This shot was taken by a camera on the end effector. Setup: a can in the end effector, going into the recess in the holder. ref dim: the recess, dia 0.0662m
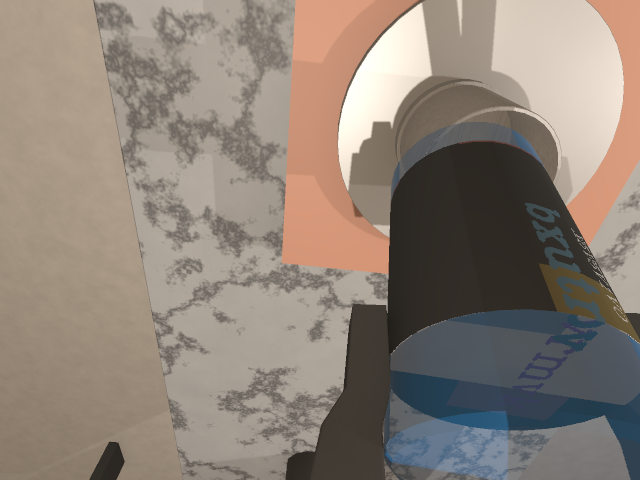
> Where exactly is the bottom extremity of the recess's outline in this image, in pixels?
(472, 234)
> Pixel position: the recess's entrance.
(487, 178)
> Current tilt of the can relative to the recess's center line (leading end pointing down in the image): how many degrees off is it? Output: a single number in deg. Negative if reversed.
-10.6
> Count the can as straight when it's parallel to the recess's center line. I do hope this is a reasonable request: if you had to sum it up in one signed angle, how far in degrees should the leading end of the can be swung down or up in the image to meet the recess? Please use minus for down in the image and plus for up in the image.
-10.6°
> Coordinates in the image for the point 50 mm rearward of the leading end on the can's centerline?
(477, 261)
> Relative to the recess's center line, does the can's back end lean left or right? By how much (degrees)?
Left, 7.1 degrees
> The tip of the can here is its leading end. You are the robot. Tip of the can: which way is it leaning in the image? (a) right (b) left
a
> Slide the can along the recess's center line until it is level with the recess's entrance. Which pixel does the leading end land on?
(453, 175)
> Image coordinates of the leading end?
(461, 185)
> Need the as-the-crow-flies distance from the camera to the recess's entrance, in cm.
20.3 cm
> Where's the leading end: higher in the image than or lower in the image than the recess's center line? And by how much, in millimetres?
Higher, 1.4 mm
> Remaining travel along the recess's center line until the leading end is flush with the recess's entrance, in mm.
12.8 mm
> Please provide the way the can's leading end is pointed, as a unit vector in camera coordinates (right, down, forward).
[0.16, -0.67, 0.73]
